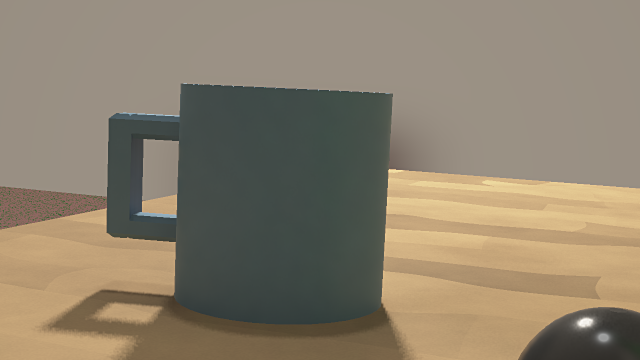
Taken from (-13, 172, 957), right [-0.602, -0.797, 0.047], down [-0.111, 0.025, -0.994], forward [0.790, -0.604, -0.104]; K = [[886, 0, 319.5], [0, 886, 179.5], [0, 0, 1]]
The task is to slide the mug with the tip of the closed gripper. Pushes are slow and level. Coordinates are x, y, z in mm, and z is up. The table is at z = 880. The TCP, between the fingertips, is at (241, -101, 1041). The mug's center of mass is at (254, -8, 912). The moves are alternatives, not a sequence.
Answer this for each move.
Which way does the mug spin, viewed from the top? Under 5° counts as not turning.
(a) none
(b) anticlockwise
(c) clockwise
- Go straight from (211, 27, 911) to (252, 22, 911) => c
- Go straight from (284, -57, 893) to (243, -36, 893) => c
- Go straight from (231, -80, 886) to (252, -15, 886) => a
